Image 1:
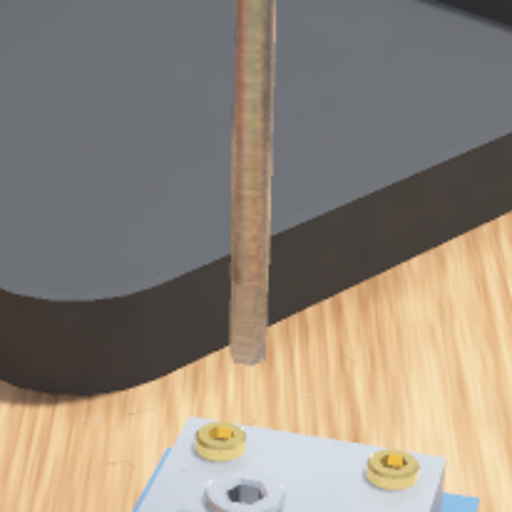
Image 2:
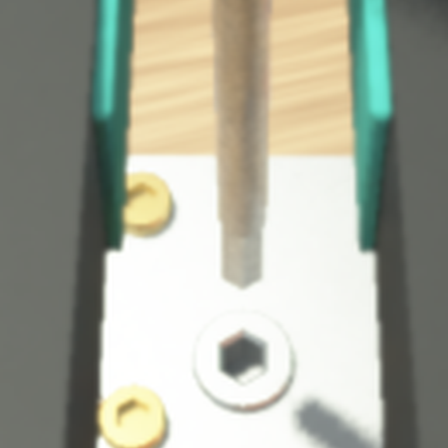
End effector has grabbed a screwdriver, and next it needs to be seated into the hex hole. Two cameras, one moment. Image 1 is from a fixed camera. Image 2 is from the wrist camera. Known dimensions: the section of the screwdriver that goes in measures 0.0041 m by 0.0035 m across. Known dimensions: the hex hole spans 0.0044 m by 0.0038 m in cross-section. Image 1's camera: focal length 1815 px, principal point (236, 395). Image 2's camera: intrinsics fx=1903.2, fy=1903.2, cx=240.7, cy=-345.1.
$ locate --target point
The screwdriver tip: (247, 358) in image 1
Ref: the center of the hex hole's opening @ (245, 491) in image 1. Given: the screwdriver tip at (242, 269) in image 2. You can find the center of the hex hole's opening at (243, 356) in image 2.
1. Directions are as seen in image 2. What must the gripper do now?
It's lined up and straight, so push it straight in.
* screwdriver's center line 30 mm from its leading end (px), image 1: (253, 102)
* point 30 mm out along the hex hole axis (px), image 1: (250, 259)
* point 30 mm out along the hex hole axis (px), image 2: (243, 198)
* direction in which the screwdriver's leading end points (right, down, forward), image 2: [0.00, 0.69, 0.73]
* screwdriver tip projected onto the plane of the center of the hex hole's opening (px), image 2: (242, 357)
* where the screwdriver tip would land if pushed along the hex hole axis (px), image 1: (244, 490)
